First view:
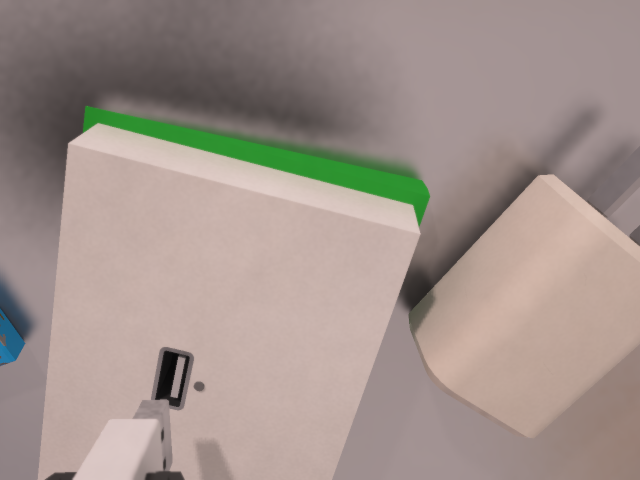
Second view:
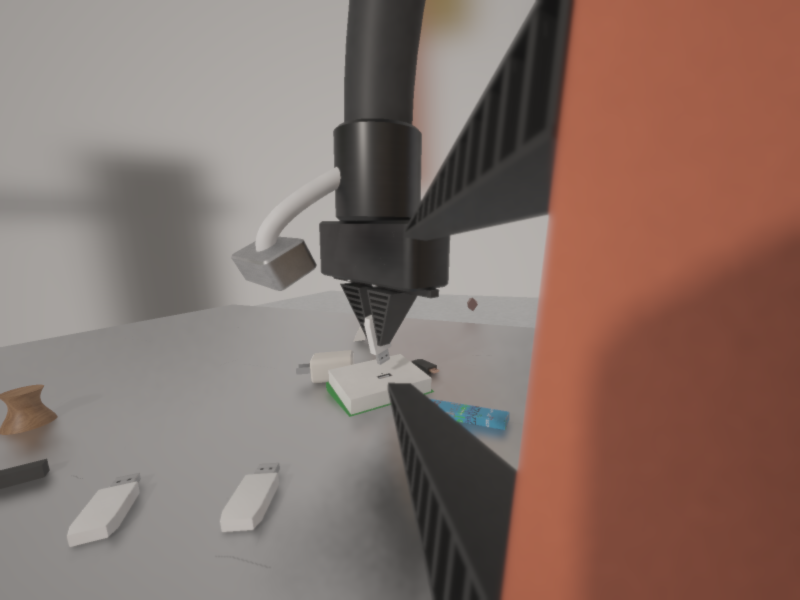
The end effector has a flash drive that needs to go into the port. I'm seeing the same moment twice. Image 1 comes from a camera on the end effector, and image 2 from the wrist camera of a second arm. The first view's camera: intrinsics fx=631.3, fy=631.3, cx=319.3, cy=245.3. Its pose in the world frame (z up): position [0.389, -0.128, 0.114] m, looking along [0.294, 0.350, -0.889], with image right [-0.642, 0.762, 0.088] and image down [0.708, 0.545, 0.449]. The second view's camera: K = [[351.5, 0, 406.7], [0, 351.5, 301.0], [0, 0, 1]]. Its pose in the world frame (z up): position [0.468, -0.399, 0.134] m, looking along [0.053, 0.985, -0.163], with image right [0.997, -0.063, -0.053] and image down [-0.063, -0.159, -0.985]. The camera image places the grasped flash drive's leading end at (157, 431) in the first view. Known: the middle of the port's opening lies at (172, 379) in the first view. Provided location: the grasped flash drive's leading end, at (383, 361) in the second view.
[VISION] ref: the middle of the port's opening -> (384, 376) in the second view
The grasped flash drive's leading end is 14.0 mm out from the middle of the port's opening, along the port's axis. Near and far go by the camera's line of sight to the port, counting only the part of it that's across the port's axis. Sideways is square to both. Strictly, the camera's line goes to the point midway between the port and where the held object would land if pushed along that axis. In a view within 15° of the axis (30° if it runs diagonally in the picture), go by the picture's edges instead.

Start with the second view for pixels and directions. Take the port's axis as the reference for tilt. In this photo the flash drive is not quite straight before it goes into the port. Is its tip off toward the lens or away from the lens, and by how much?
Away from the lens, 5°
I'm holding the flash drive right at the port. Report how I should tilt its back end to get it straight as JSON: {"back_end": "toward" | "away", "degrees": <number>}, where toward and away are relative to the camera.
{"back_end": "away", "degrees": 5}
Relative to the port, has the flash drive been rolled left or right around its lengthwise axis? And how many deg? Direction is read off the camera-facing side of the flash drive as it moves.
15° right
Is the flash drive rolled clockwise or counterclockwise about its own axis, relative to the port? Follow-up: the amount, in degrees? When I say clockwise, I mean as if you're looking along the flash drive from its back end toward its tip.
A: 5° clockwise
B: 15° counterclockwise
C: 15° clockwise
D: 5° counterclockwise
B
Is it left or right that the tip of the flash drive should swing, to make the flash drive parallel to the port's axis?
Left
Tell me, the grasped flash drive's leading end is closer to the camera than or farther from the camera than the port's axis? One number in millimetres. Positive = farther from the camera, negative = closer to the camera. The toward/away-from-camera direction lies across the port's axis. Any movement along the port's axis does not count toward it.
1.0
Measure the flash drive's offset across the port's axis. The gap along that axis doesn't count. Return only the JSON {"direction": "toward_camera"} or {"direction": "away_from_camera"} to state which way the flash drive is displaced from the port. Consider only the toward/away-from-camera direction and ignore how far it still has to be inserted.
{"direction": "away_from_camera"}
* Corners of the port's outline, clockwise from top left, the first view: (164, 349), (190, 356), (179, 407), (154, 401)
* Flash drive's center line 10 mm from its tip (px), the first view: (142, 465)
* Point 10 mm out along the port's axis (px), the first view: (157, 414)
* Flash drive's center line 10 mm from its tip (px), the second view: (381, 351)
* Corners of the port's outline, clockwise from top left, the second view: (377, 376), (389, 373), (391, 375), (379, 378)
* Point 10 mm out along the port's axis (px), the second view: (384, 366)
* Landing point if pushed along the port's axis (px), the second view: (383, 375)
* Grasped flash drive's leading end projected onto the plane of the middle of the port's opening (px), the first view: (178, 380)
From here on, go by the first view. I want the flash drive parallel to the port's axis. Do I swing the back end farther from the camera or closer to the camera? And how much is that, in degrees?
11° farther
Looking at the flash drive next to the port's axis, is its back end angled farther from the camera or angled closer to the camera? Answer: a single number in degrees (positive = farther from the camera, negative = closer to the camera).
-11
